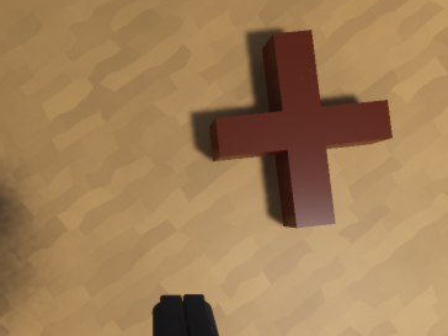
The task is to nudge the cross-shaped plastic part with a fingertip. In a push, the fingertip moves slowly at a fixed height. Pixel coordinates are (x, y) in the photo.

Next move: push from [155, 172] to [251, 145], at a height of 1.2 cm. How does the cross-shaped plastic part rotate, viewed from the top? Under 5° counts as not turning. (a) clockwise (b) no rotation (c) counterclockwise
b
